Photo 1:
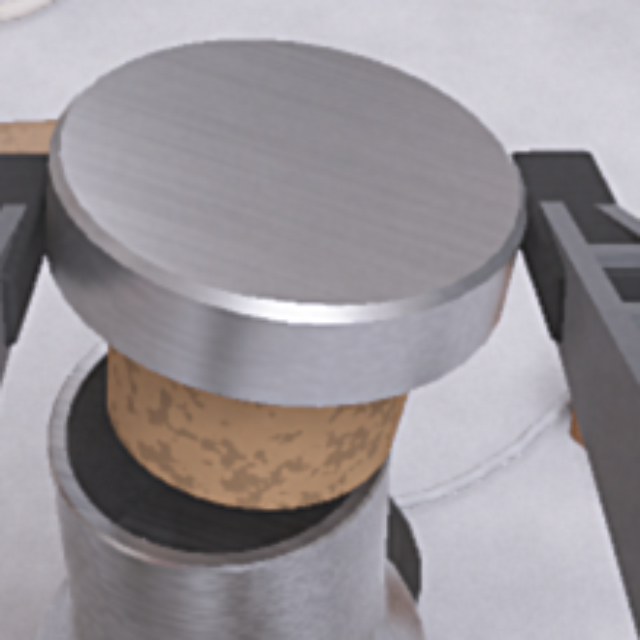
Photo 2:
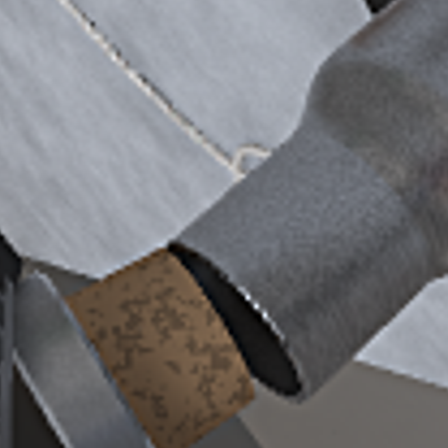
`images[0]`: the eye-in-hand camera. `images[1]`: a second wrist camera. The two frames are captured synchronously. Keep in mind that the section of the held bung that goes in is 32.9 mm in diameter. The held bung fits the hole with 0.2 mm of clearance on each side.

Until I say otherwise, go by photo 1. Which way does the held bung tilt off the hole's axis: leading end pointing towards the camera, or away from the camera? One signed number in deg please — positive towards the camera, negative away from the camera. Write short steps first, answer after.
If it were straight, the held bung would be seen about 40° from end-on
It's seen about 48° from end-on
Its back end leans 48 - 40 = 8° away from the camera, so its leading end points towards the camera
Final answer: 8

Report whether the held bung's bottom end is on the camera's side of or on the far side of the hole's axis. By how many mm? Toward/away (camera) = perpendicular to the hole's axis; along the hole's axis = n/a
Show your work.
Photo 1: leading end at (253, 400), hole at (220, 424)
Photo 2: leading end at (206, 324), hole at (233, 325)
Let g be the gap along the axis, d the offset away from photo 1's camera, and s the offset to the right in photo 1
s ≈ 3.6 mm
In photo 1 it looks 2.3 mm out along the axis: 0.63 g + 0.77 d - 0.01 s = 2.3
In photo 2 it looks 3.5 mm out along the axis: 0.97 g + 0.24 d - 0.08 s = 3.5
Solving: g = 4.0 mm, d = -0.2 mm
Final answer: camera's side, 0.2 mm

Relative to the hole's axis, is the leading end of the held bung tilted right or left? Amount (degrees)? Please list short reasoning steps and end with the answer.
Leading end at (253, 400)
30 mm back along its center line: (290, 171)
If it were straight, that would be at (248, 195)
The difference has a component of 43.5 px right
At about 10.51 px/mm, that's 43.5 / 10.51 = 4.1 mm
Its back end leans asin(4.1 / 30) = 8° that way, so its leading end points left
Final answer: left, 8°
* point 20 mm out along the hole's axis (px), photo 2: (150, 401)
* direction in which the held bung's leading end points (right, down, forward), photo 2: [0.85, -0.51, 0.12]
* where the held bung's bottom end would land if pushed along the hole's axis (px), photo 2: (222, 309)
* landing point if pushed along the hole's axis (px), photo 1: (254, 424)
